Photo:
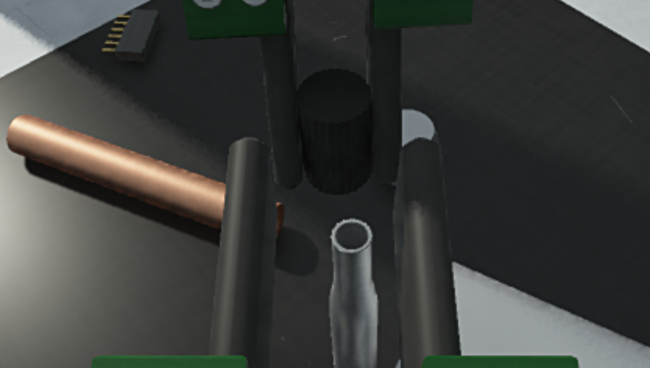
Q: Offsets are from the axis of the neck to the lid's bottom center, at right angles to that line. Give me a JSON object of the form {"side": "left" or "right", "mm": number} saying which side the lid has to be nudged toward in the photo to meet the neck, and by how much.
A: {"side": "right", "mm": 3}
